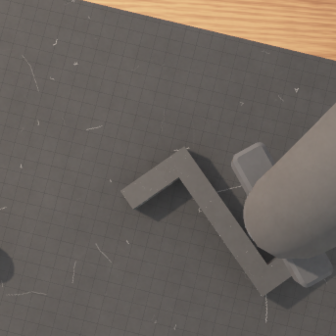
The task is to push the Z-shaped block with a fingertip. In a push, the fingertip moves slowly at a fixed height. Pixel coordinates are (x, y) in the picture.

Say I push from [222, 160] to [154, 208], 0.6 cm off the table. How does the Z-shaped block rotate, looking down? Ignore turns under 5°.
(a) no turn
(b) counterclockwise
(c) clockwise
b
